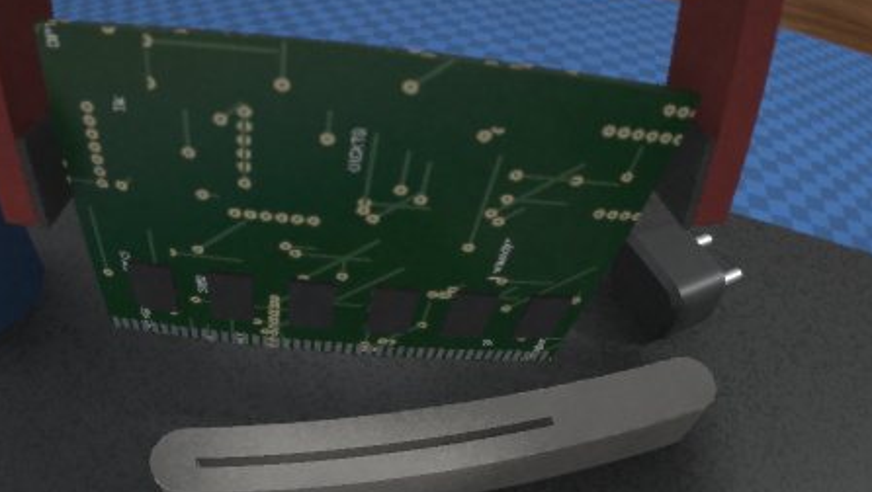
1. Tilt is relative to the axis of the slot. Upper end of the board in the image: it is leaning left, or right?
right
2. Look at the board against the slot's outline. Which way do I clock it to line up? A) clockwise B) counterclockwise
B
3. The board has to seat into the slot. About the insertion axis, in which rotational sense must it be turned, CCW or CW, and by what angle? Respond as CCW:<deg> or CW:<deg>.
CCW:7.6
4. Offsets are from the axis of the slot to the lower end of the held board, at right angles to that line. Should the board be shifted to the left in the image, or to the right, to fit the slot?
It should be shifted to the right.
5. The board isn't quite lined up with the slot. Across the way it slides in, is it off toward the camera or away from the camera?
away
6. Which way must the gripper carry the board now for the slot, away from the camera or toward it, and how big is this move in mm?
Toward the camera, 3 mm.
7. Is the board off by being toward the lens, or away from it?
Away from the lens, 3 mm.
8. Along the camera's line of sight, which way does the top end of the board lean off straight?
Toward the camera
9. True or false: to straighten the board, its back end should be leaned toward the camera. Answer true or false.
false
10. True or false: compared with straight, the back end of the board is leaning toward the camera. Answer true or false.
true
